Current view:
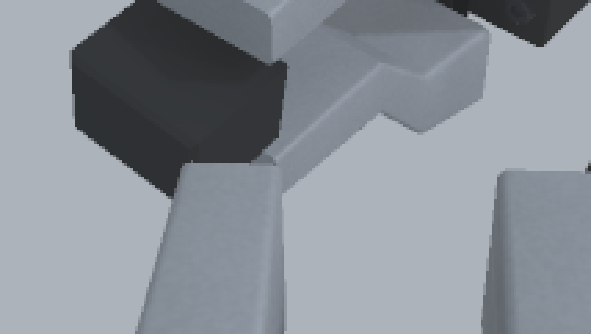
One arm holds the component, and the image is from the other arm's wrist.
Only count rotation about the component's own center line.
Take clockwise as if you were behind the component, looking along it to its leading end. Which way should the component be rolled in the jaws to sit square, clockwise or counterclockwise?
Clockwise
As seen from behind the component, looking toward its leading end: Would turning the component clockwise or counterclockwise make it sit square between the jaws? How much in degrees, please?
Clockwise, 8°
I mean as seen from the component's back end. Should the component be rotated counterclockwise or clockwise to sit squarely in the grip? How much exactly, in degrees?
Clockwise, 8°
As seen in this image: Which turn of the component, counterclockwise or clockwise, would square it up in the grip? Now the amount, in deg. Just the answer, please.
Counterclockwise, 8°
